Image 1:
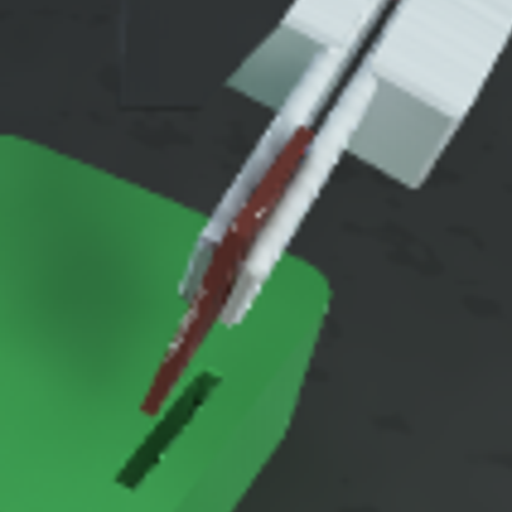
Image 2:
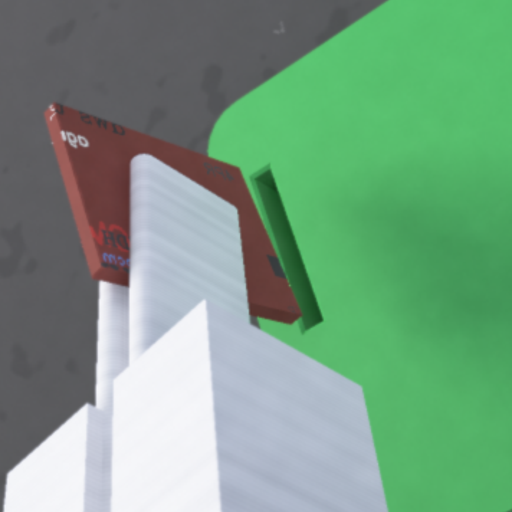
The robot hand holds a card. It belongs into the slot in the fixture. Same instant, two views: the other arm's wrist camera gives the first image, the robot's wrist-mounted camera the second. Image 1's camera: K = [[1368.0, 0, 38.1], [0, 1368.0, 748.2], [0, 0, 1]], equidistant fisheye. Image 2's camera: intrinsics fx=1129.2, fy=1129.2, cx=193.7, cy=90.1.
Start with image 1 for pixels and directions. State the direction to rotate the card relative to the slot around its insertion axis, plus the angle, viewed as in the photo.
clockwise, 5°

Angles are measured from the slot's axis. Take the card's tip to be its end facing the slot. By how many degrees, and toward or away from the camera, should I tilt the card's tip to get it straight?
3 degrees, toward the camera.

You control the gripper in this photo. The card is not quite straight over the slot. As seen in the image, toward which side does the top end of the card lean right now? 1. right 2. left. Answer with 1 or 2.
1

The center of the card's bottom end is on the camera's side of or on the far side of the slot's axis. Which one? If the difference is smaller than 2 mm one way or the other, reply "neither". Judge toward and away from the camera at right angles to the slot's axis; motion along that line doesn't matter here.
far side

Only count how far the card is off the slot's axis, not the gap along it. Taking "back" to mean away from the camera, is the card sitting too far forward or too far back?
too far back
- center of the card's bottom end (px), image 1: [183, 356]
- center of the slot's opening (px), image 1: [169, 424]
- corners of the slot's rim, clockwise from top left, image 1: [202, 366], [221, 375], [133, 487], [113, 477]
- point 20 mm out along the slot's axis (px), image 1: [195, 311]
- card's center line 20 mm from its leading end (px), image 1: [237, 249]
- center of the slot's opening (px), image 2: [285, 244]
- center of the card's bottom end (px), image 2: [265, 242]
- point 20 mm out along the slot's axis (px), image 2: [200, 198]
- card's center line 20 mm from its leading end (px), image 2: [150, 208]
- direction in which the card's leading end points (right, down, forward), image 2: [0.71, 0.29, 0.64]
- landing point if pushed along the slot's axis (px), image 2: [300, 261]
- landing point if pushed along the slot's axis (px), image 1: [172, 404]
